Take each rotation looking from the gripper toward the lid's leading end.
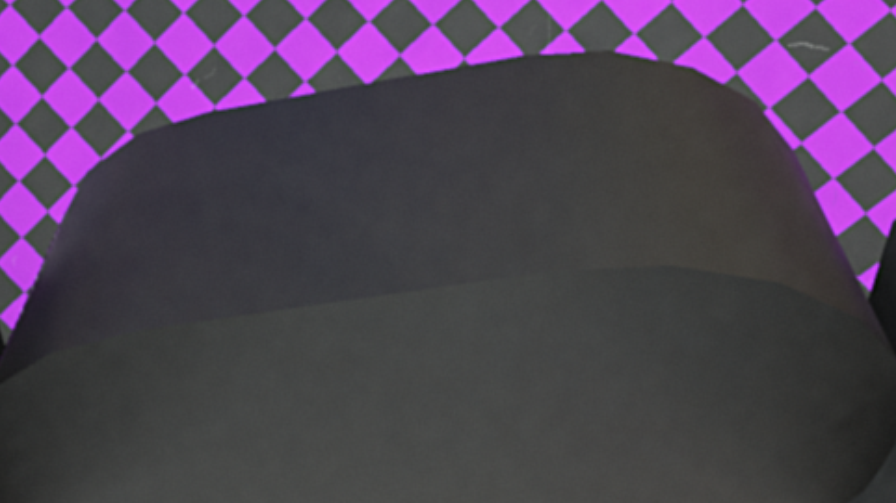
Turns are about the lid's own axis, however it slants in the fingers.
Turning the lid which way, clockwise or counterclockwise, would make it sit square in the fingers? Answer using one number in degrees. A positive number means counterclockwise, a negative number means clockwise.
-13
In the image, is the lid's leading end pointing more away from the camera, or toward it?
Away
